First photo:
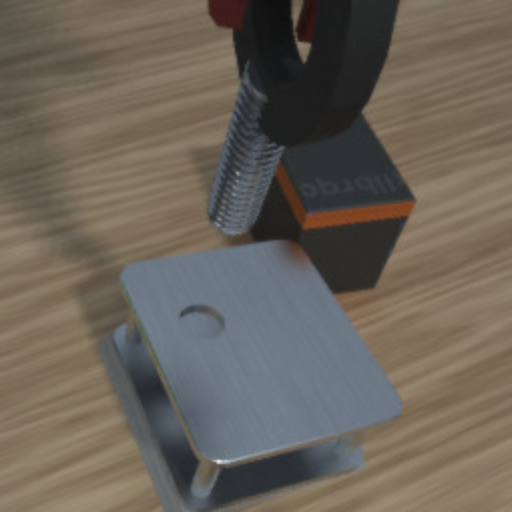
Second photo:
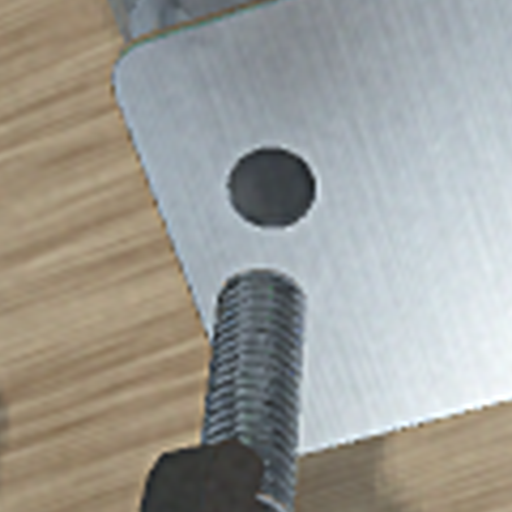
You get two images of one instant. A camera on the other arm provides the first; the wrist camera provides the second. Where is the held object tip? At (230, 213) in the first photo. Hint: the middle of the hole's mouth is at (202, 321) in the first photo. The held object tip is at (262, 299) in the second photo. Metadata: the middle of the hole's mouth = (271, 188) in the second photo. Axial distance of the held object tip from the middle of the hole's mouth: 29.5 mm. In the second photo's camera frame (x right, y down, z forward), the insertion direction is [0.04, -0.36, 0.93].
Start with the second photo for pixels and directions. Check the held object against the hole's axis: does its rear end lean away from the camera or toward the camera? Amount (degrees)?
away, 17°

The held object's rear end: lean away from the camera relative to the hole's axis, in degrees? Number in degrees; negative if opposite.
17
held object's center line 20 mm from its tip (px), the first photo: (258, 133)
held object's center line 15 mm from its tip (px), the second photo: (252, 402)
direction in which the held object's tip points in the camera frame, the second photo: [0.07, -0.61, 0.79]
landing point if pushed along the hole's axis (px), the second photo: (271, 188)
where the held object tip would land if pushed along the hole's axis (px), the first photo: (202, 321)
